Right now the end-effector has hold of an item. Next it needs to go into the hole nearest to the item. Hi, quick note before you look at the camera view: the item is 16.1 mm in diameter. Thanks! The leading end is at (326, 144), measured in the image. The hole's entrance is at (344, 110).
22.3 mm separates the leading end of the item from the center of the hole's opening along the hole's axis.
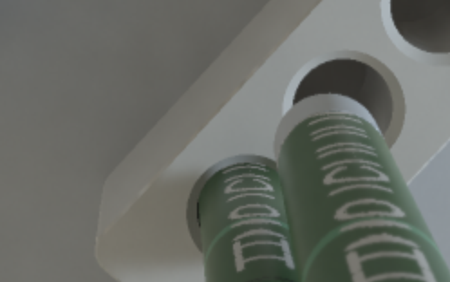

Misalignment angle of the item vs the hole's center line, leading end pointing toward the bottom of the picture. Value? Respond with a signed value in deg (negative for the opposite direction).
0
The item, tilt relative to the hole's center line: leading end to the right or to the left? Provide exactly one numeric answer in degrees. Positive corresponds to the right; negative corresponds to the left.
2
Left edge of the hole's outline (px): (293, 110)
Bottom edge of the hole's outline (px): (343, 159)
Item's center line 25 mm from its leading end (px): (343, 192)
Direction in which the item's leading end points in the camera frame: [0.02, -0.15, 0.99]
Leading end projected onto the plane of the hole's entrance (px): (311, 110)
